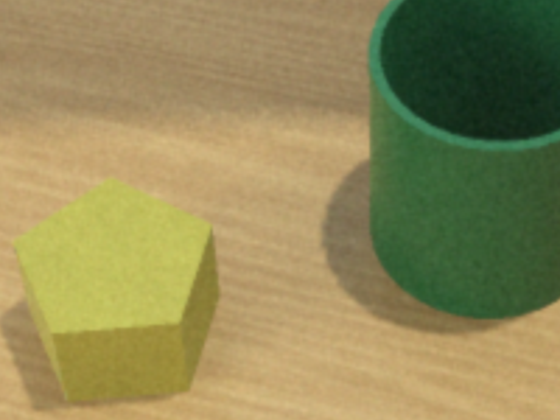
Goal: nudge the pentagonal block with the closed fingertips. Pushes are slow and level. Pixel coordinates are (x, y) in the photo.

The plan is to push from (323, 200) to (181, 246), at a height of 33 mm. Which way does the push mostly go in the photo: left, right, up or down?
left

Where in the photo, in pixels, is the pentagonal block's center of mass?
(119, 294)

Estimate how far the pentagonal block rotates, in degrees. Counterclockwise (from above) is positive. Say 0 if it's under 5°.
0
